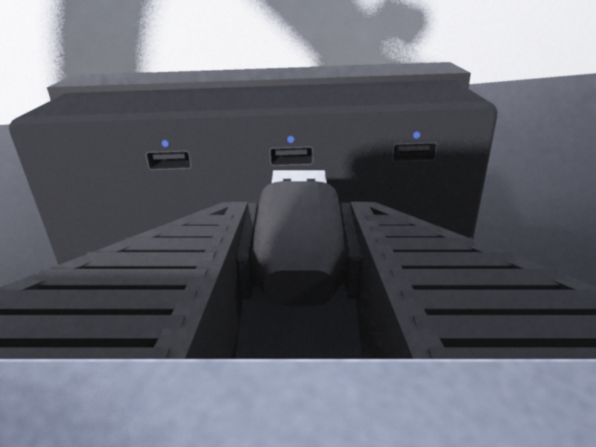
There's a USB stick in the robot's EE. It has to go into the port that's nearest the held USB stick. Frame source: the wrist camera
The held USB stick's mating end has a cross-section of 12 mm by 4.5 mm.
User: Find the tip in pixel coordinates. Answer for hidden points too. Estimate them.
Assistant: (299, 178)

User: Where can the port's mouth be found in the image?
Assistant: (291, 156)

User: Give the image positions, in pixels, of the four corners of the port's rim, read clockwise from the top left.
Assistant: (270, 148), (312, 147), (312, 163), (271, 165)

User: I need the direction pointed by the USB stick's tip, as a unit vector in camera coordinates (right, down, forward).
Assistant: [0.00, -0.51, 0.86]

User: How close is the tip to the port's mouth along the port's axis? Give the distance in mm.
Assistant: 33 mm

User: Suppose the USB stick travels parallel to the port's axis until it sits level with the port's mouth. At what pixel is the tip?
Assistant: (297, 135)

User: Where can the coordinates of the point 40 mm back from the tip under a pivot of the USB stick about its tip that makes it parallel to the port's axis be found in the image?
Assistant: (302, 283)

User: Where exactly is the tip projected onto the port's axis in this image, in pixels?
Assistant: (291, 204)

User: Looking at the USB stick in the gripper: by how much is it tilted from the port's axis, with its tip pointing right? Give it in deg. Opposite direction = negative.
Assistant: +1

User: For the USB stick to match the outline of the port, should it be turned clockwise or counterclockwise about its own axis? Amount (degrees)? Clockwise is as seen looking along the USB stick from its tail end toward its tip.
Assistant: counterclockwise, 2°

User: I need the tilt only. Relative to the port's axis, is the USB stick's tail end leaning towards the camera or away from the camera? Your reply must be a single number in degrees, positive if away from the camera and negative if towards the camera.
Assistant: +1

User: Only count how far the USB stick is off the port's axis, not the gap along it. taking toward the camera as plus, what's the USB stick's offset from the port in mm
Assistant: +7 mm

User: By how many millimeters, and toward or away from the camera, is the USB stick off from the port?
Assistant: 7 mm toward the camera.

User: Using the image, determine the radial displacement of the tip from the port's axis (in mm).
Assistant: 7 mm
